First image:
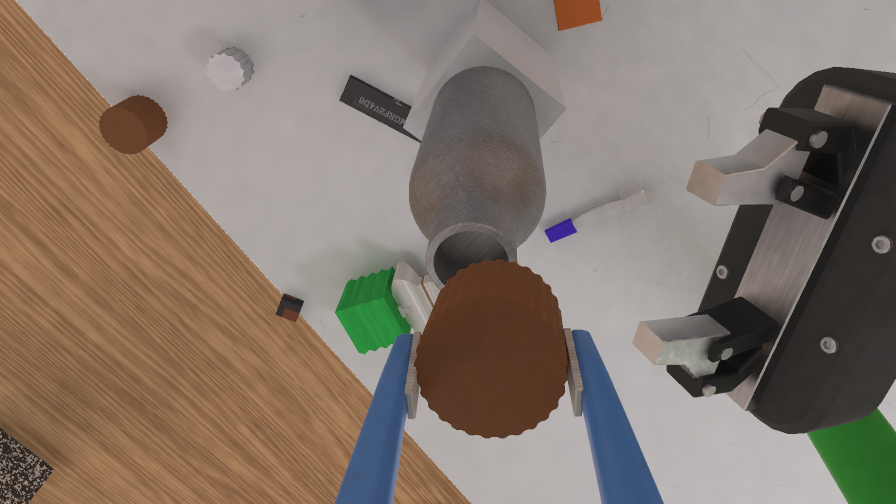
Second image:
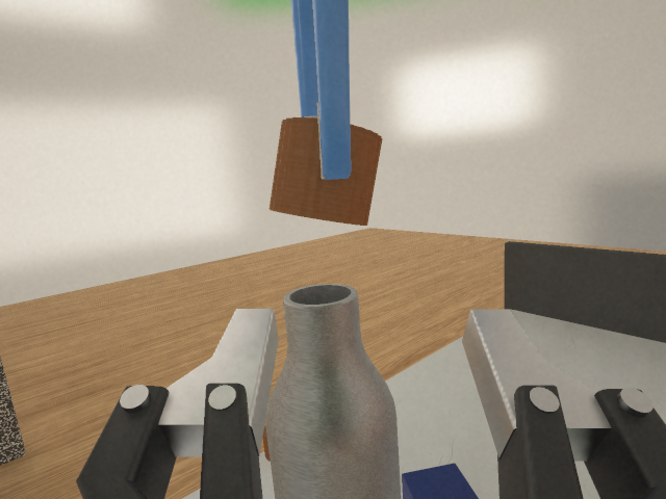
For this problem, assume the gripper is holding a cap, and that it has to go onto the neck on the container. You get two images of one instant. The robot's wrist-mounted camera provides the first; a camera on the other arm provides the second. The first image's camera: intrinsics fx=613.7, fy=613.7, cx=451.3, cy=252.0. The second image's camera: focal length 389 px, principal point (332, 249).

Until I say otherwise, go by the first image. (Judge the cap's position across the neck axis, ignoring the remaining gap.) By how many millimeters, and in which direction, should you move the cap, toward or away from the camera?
1.3 mm away from the camera
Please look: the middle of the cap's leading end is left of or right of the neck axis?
Right
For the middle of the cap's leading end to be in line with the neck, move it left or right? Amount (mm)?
8.2 mm left
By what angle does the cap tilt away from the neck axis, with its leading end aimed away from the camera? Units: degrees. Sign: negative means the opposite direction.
+14
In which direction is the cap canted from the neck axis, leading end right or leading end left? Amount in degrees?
3° right
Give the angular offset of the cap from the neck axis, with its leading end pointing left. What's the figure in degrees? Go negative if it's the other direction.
-3
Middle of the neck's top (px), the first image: (471, 264)
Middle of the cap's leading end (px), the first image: (496, 320)
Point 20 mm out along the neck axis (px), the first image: (467, 301)
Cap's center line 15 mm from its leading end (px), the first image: (493, 343)
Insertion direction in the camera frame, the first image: [0.07, -0.51, 0.86]
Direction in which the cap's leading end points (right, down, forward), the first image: [0.12, -0.28, 0.95]
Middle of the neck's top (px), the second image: (320, 294)
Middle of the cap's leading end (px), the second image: (318, 217)
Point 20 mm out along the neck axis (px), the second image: (315, 242)
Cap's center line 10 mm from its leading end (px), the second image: (323, 188)
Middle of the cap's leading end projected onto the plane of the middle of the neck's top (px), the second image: (325, 300)
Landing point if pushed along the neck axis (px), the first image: (497, 261)
